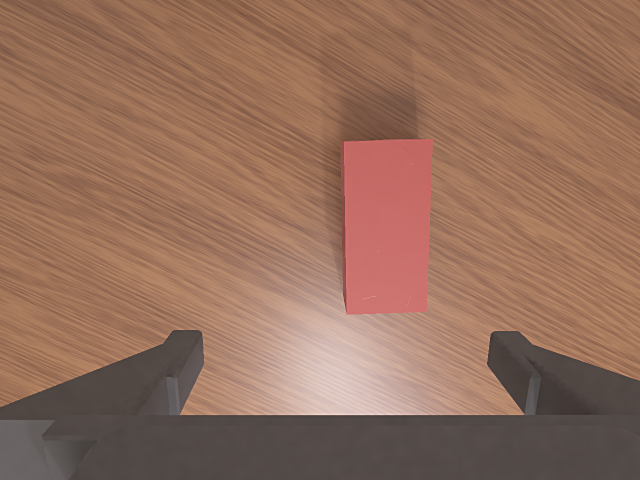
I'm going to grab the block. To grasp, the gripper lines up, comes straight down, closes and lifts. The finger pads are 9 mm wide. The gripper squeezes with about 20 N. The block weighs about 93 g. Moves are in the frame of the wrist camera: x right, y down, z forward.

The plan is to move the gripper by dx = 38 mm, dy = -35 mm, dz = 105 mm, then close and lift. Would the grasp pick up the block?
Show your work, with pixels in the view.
Open fingertips: (328, 231) and (479, 232)
Their height above the table: 11 mm
Way in: clear.
The fingers overlap it by 16 mm from their tips.
Width at the pads: 42 mm
Once gripped, the pads press on it head-on.
Weight: about 93 g
Center of mass: (383, 225), 4 mm horizontally from the middle of where it's gripped
The pads can hold that.
Answer: Yes.

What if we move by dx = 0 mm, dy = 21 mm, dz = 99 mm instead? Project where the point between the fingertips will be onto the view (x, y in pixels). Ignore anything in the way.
(334, 339)

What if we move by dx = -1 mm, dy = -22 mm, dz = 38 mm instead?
(338, 263)

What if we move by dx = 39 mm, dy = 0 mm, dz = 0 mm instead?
(480, 348)

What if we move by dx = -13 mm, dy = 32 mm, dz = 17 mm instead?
(304, 433)
